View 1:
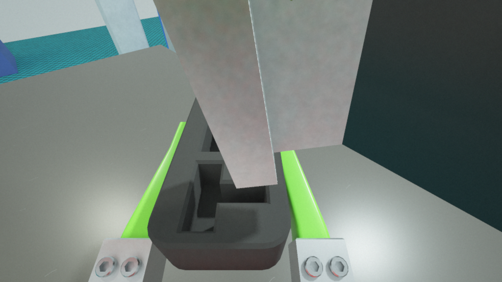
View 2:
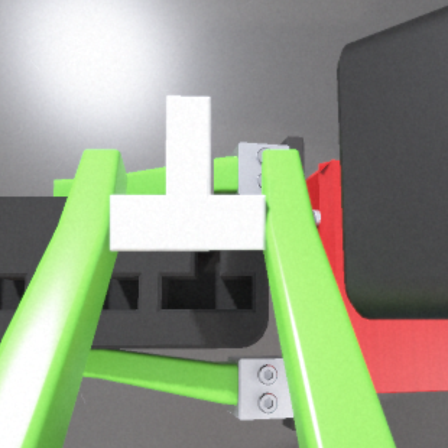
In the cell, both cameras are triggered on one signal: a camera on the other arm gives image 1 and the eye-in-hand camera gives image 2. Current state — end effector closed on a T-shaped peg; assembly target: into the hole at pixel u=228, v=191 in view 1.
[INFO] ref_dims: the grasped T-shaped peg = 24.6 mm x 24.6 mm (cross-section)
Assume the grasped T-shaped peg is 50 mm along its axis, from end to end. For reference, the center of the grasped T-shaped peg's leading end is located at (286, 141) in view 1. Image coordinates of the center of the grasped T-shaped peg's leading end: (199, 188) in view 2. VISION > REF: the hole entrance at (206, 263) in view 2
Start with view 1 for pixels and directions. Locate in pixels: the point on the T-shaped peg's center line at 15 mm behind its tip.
(282, 90)
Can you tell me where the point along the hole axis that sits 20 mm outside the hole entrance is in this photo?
(222, 147)
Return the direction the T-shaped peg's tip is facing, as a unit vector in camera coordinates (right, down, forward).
[0.18, 0.69, 0.70]
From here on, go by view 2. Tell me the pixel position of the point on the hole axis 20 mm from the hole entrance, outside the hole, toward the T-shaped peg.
(201, 255)
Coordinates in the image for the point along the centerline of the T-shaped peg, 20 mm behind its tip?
(196, 183)
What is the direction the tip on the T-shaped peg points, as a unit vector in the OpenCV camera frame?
[-0.05, 0.00, 1.00]
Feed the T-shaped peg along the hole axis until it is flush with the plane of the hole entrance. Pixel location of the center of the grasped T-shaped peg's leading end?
(205, 205)
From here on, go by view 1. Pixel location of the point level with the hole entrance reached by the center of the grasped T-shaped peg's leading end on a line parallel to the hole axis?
(278, 189)
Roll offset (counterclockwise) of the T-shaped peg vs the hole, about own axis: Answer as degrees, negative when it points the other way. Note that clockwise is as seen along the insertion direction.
0
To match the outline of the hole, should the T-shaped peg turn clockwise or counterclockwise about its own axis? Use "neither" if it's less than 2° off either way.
neither
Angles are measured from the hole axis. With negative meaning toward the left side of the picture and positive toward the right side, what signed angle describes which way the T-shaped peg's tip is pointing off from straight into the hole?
+10°
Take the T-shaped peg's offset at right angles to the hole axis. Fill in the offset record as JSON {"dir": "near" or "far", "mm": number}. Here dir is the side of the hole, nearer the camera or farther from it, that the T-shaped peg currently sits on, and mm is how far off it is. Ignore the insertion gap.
{"dir": "far", "mm": 1}
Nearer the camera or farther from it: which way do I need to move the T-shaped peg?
Nearer the camera.
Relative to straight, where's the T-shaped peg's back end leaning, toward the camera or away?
It's leaning toward the camera.
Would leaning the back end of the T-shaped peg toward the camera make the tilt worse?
Yes
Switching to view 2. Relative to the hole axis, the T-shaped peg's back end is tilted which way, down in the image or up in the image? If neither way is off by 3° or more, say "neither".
down
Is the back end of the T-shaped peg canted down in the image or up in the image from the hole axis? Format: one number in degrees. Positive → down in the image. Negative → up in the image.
10
